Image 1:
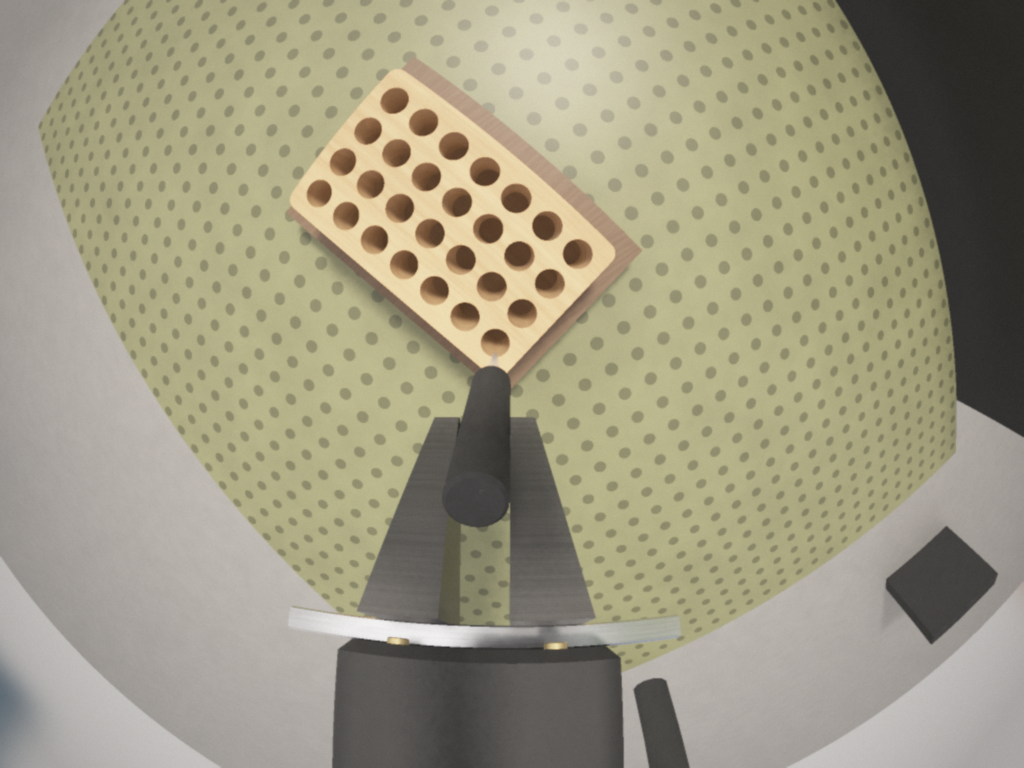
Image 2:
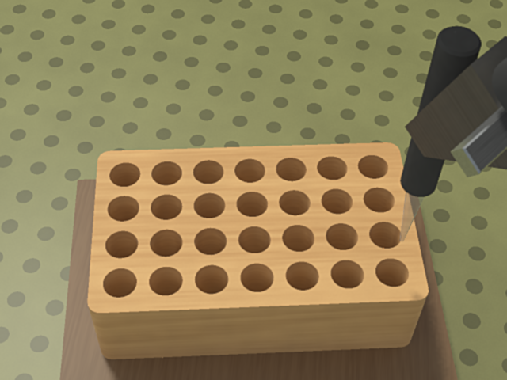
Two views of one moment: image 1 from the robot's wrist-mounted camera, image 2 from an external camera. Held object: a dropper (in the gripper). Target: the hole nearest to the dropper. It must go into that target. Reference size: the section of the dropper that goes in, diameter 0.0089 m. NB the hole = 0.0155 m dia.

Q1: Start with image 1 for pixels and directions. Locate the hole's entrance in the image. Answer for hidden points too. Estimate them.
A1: (495, 342)
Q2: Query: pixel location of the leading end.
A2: (495, 355)
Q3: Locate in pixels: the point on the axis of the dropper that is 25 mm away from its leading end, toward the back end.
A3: (493, 370)
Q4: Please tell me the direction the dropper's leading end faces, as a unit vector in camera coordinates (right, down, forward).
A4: [0.00, -0.32, 0.95]
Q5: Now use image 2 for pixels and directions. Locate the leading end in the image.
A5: (401, 240)
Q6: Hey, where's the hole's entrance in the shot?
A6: (392, 272)
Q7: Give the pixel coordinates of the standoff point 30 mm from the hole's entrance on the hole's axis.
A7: (402, 236)
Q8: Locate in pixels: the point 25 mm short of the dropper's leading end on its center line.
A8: (411, 206)
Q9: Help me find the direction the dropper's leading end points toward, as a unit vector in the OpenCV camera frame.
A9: [-0.02, 0.60, 0.80]
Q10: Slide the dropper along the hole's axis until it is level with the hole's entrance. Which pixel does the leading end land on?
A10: (392, 270)
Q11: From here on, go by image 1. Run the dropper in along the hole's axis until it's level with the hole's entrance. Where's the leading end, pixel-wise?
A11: (497, 342)
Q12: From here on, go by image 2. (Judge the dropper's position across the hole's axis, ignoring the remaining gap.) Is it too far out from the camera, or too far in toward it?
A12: Too far out from the camera, 1 mm.
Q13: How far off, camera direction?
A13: 1 mm too far from the camera.
